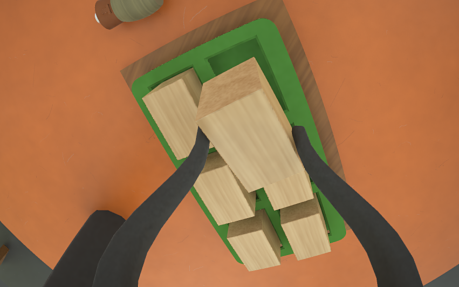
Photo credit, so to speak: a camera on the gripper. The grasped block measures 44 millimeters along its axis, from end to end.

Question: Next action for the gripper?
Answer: Tilt the grasped block's rear end 7 degrees left and 9 degrees to the near side, pivoting on its leading end. Twist it 4 degrees clockwise, as seen from its rear end. Move the grasped block 3.4 mm left and 3.8 mm to the near side. Then push it straight in.

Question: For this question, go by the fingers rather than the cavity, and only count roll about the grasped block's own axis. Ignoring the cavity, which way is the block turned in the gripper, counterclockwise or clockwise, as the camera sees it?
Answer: It's turned counterclockwise in the gripper.

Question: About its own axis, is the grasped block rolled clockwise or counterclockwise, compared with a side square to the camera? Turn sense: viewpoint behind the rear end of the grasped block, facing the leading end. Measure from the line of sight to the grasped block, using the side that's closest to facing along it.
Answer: Counterclockwise
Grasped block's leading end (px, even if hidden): (249, 105)
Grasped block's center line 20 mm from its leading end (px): (251, 122)
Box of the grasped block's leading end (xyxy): [204, 57, 290, 145]
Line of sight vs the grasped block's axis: 29 degrees
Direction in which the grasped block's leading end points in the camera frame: [0.03, -0.58, 0.81]
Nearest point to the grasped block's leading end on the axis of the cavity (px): (245, 99)
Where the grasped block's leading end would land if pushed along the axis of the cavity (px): (251, 90)
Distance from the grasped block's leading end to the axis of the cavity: 5.1 mm
